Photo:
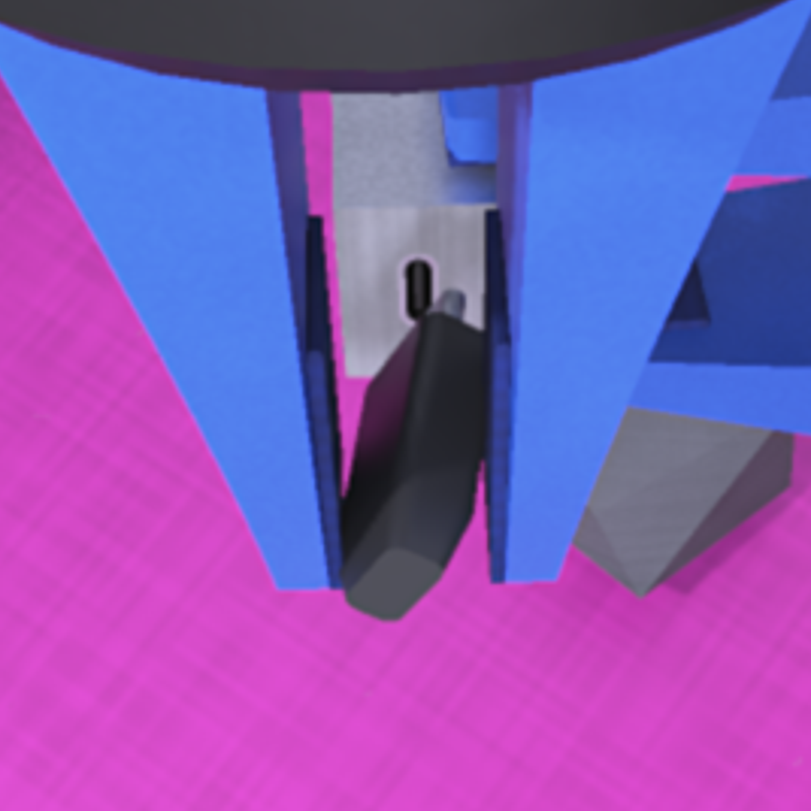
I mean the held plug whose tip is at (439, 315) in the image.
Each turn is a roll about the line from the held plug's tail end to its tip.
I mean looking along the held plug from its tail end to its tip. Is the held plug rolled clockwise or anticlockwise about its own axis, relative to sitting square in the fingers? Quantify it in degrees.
30 deg clockwise

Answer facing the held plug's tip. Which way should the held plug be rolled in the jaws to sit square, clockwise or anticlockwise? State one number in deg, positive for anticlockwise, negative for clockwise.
-30
